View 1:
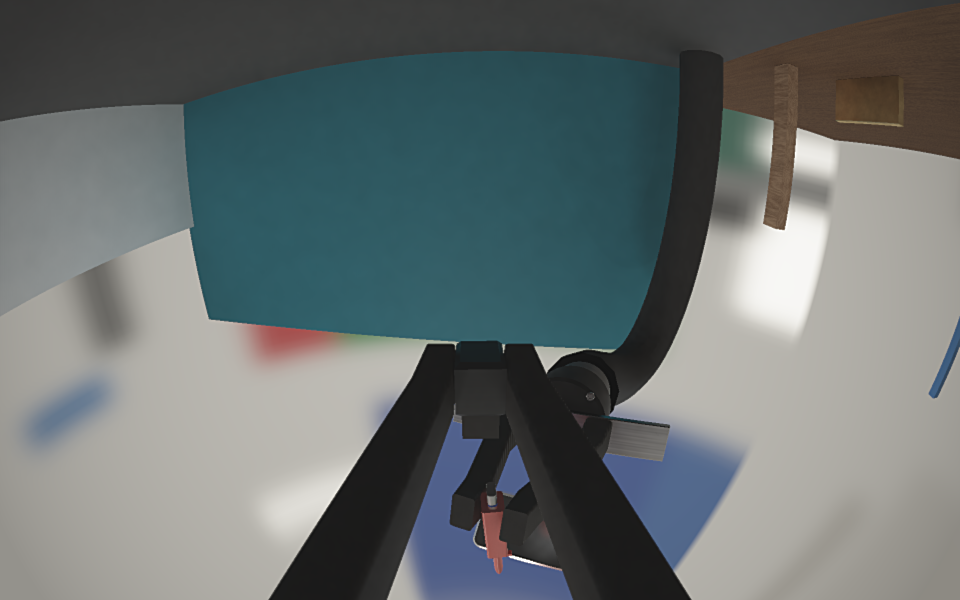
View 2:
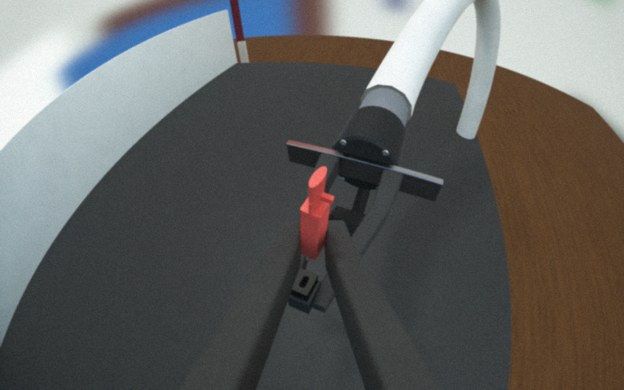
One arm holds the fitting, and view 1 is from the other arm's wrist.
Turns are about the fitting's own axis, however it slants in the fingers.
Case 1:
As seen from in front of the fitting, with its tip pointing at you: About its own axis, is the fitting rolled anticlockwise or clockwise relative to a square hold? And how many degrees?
25.9° anticlockwise
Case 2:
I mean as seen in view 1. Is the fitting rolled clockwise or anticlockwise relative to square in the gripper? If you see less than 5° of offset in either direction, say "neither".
anticlockwise
